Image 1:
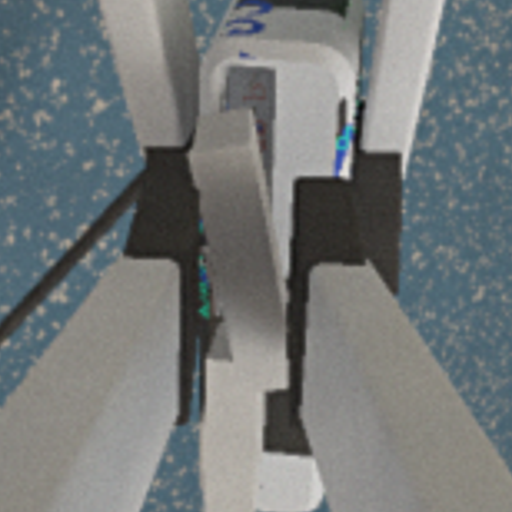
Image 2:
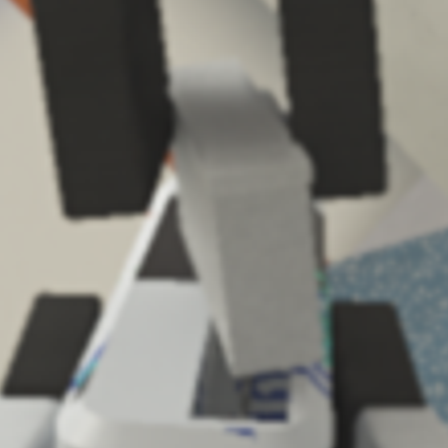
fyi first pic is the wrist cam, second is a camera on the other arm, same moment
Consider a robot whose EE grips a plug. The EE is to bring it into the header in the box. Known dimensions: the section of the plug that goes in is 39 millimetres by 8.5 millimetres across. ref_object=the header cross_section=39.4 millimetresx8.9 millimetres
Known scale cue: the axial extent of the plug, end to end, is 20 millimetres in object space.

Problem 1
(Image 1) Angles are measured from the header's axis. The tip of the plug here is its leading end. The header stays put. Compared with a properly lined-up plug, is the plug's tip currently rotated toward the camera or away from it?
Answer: The tip is rotated 7° away from the camera.
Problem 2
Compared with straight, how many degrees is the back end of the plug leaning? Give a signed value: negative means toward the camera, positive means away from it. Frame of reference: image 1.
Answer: -7°
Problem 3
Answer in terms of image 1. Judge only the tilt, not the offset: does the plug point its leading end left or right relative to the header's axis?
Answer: Left
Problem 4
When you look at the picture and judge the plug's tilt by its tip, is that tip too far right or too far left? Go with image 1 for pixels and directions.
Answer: The tip is too far left.
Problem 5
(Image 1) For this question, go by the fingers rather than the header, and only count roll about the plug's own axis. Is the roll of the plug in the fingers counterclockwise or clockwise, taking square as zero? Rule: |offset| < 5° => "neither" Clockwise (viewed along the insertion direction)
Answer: Counterclockwise
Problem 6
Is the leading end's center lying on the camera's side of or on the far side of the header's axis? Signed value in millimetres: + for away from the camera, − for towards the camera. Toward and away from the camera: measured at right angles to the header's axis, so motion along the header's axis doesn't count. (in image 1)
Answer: +5.9
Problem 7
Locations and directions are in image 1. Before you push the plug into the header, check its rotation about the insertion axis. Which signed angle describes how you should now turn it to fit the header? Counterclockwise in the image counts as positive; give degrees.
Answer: -12°
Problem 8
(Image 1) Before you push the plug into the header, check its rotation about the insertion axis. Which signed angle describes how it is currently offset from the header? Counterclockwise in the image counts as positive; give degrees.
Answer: +12°
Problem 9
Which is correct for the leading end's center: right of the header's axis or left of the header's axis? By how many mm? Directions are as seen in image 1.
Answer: 2.4 mm right
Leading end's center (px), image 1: [247, 222]
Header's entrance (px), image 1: [246, 177]
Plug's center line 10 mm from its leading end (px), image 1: [246, 247]
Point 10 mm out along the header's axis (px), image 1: [236, 206]
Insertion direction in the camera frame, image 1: [0.17, -0.40, 0.90]
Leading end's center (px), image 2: [244, 290]
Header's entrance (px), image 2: [248, 342]
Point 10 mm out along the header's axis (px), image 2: [252, 249]
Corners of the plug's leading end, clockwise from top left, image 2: [182, 232], [252, 221], [324, 363], [234, 378]
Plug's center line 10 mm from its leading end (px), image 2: [234, 201]
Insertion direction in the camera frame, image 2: [-0.03, 0.97, 0.25]
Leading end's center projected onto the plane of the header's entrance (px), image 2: [243, 321]
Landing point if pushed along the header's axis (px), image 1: [250, 211]
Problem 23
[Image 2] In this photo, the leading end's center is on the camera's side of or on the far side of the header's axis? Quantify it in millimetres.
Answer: 6.3 mm to the far side
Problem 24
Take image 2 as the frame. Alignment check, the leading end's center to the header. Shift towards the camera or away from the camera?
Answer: Towards
